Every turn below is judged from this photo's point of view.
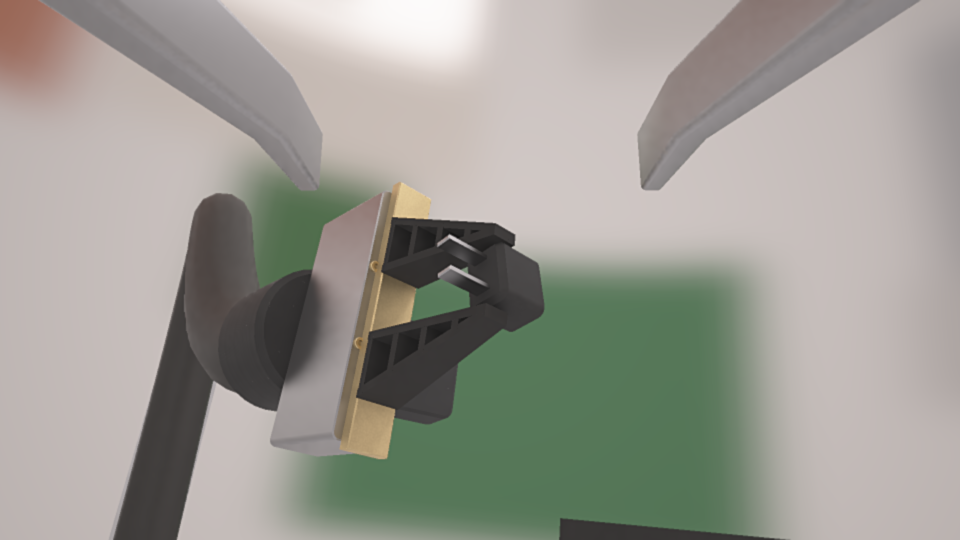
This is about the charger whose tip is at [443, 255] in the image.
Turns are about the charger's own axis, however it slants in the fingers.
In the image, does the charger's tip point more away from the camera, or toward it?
toward
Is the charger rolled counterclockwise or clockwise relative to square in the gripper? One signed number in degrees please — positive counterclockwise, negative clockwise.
14
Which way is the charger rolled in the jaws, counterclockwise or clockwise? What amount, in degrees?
14 deg counterclockwise
